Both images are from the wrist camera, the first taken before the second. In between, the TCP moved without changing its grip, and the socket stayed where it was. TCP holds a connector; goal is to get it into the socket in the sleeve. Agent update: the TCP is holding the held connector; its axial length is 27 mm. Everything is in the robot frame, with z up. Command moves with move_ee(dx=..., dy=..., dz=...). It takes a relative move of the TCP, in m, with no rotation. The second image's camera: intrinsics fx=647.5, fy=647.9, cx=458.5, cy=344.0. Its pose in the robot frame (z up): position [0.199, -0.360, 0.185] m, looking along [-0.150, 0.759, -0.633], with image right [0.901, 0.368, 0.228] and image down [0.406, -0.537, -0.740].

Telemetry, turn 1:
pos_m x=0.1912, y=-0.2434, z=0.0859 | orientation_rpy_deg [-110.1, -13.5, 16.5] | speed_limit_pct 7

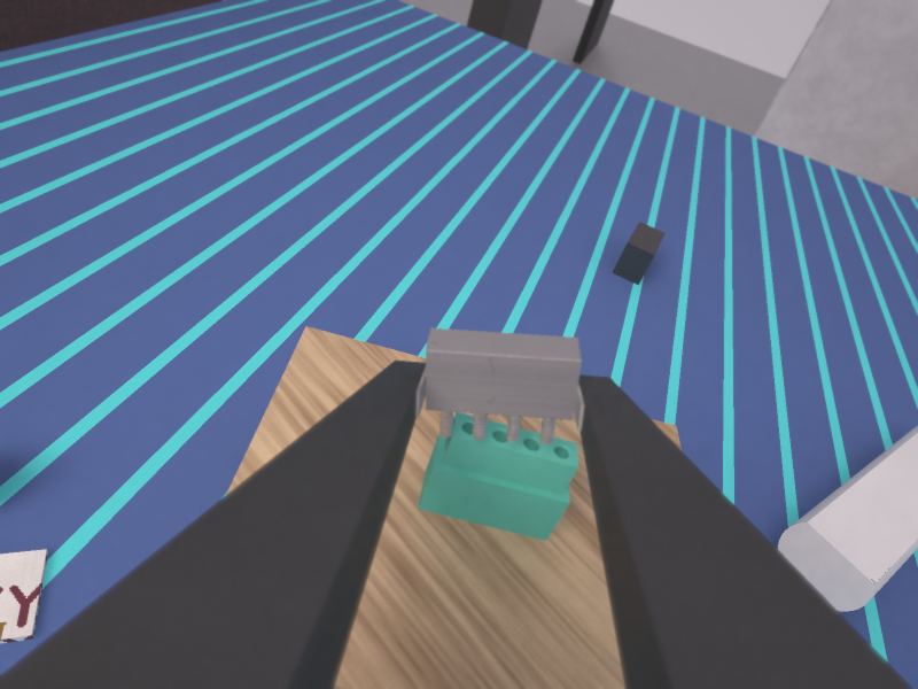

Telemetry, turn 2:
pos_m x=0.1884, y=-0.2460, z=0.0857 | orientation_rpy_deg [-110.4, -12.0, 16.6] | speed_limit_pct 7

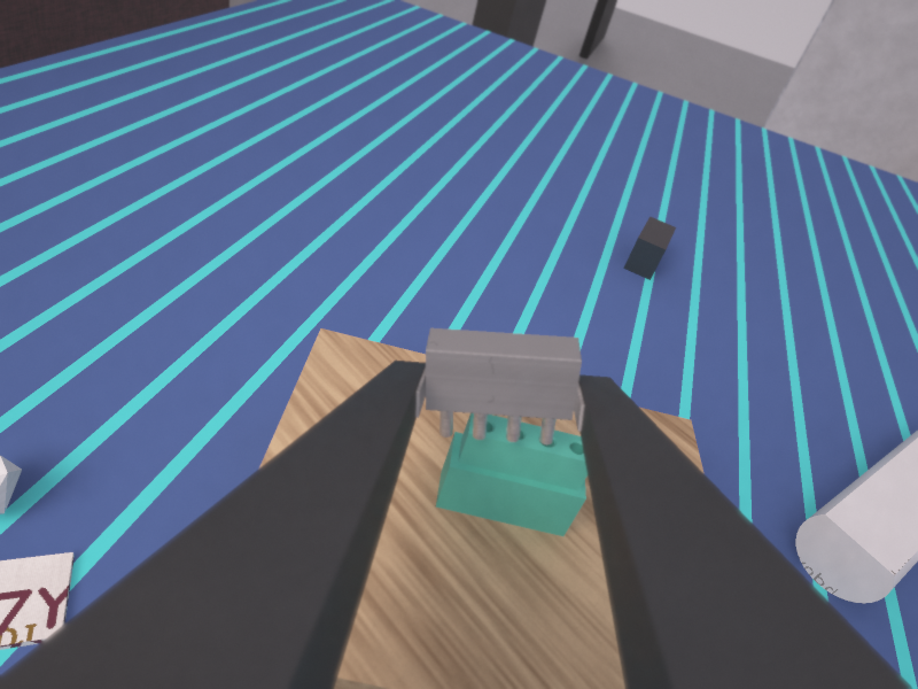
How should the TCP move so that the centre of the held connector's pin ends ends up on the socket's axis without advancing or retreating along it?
move_ee(dx=0.0079, dy=0.0083, dz=0.0000)
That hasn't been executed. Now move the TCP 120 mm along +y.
move_ee(dx=0.0000, dy=0.1200, dz=0.0000)
